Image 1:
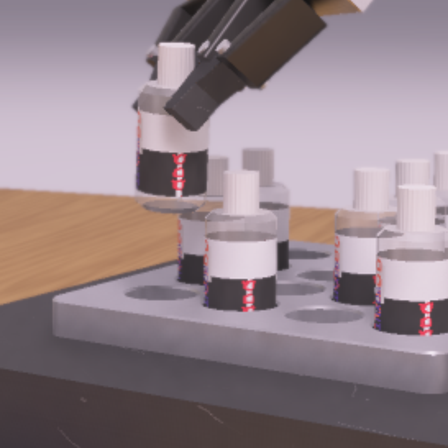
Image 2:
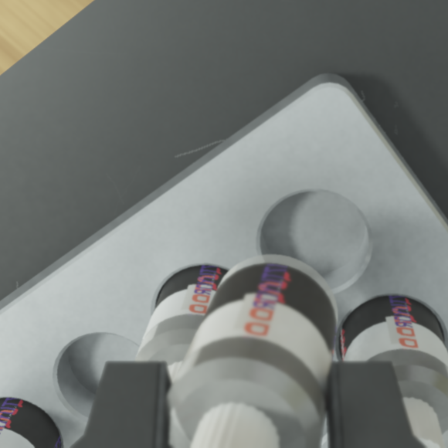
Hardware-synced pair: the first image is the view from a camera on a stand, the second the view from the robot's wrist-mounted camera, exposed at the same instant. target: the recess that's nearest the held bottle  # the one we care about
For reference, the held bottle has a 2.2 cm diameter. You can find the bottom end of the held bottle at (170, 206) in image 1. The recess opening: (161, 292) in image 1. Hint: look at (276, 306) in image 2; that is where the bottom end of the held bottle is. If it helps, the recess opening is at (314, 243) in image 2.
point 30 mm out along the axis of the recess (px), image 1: (161, 198)
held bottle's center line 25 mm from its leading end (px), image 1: (173, 127)
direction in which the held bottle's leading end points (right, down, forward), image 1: [-0.05, 0.96, 0.26]
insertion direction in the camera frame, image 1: [-0.01, 0.99, 0.17]
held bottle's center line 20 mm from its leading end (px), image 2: (259, 365)
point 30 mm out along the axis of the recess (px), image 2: (315, 309)
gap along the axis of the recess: 28.4 mm
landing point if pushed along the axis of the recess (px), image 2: (281, 245)
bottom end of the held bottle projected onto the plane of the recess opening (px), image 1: (170, 296)

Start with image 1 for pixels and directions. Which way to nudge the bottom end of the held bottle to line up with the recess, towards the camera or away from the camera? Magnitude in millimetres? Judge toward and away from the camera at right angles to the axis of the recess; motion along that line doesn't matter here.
6.4 mm away

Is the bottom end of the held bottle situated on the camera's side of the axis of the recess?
yes

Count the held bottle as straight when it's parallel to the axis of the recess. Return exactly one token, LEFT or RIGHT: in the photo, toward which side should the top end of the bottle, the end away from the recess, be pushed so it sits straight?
LEFT

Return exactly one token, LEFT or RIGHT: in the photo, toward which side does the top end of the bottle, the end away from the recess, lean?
RIGHT

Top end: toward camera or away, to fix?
away

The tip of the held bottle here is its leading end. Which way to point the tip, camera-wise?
Toward the camera.

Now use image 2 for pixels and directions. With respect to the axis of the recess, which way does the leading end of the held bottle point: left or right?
right

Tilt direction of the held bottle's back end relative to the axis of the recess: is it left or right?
left

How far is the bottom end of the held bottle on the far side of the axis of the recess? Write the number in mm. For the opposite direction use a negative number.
+0.6

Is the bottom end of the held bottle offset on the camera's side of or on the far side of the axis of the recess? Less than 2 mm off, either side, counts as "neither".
neither
